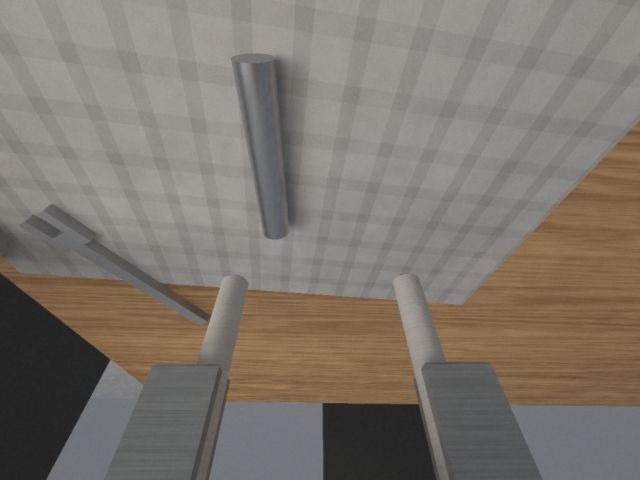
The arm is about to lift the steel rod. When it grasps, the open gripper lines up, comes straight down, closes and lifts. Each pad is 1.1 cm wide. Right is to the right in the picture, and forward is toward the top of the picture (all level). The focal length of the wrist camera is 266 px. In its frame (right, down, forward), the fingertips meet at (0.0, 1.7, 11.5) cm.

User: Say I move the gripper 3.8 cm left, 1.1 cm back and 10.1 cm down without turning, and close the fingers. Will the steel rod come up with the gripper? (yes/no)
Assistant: no
